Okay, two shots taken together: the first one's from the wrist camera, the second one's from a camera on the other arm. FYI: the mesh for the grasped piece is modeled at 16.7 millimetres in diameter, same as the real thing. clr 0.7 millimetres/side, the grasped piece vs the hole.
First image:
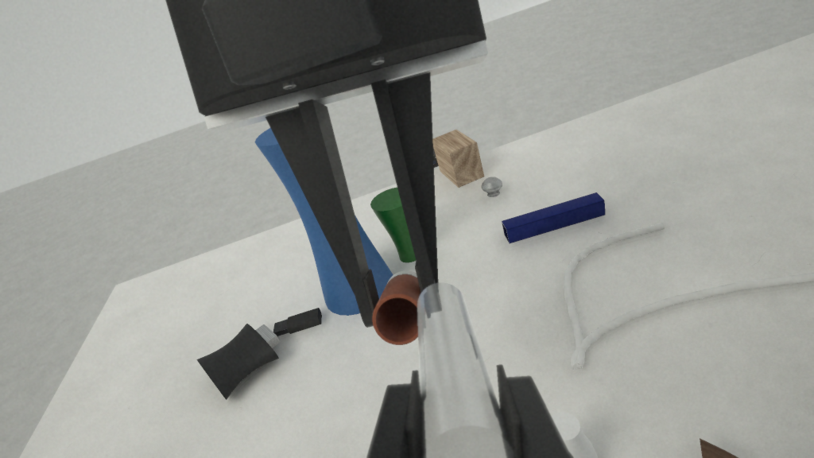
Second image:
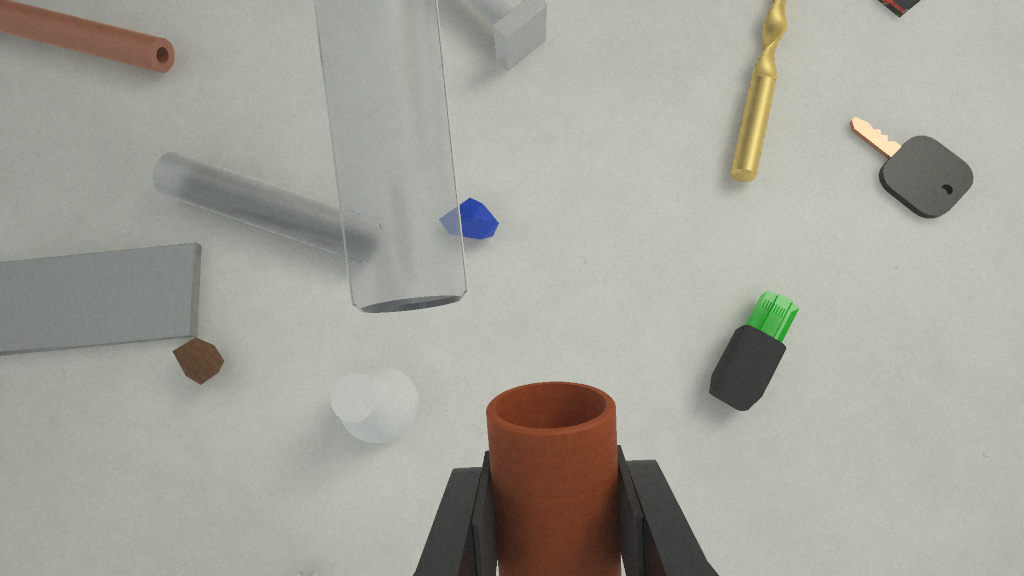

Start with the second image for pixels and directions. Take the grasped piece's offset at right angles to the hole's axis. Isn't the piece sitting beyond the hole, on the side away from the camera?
No

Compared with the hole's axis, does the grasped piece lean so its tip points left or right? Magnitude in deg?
Right, 1°

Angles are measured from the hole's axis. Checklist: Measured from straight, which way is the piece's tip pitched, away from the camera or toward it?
The tip is pitched 5° toward the camera.

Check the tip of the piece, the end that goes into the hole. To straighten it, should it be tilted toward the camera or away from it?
Away from it

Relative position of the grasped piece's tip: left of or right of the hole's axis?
Left

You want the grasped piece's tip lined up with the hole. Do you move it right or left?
Right
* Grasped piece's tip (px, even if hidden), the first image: (441, 304)
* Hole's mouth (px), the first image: (398, 320)
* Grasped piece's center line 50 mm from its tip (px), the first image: (453, 375)
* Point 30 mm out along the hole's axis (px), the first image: (390, 347)
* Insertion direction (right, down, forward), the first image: [0.07, -0.11, 0.99]
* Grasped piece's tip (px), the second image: (411, 303)
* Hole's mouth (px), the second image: (550, 404)
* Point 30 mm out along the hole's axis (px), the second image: (539, 219)
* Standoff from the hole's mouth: 19.7 mm
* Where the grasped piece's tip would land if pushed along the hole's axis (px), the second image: (424, 429)
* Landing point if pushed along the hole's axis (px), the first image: (440, 291)

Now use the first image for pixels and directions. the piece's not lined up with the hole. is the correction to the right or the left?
to the left

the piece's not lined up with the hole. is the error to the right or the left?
to the right
